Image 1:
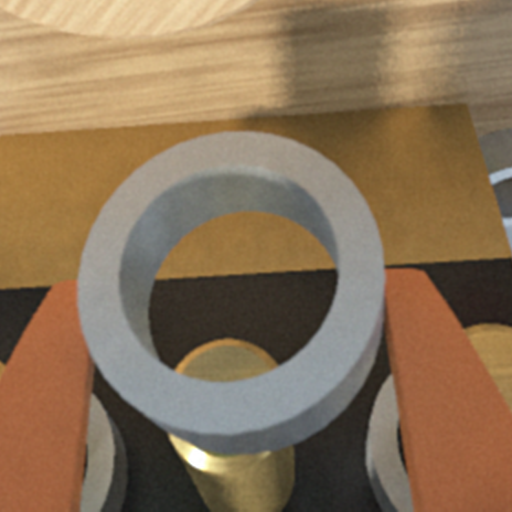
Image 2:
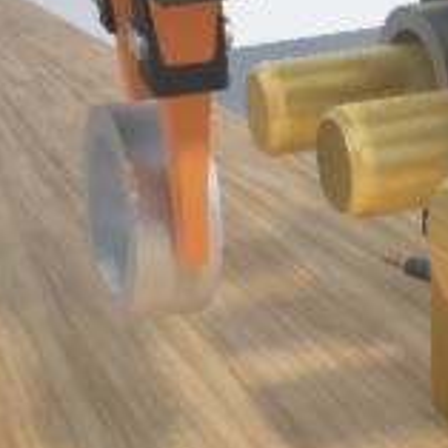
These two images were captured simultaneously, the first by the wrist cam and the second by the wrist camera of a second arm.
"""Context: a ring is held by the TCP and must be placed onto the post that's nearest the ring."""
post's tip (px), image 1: [225, 399]
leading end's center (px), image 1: [244, 302]
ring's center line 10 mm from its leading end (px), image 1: [234, 280]
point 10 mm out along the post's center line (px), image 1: [220, 381]
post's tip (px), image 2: [333, 165]
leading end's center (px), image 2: [186, 205]
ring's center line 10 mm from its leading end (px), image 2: [140, 210]
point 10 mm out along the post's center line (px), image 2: [287, 172]
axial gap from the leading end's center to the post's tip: 31 mm
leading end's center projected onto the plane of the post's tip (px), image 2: [324, 183]
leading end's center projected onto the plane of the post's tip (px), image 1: [255, 367]
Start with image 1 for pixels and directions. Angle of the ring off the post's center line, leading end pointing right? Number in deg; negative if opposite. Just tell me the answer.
5
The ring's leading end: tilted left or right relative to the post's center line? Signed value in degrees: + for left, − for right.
-5
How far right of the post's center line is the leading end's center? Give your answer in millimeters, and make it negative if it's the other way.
7
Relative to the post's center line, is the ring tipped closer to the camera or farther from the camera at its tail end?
closer
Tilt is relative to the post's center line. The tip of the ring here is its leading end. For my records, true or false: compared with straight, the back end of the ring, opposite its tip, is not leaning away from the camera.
True
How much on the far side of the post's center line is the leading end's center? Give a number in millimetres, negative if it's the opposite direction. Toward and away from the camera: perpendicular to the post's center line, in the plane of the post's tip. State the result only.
4
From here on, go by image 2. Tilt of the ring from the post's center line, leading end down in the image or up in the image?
down
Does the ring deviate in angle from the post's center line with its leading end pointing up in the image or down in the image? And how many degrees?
3° down
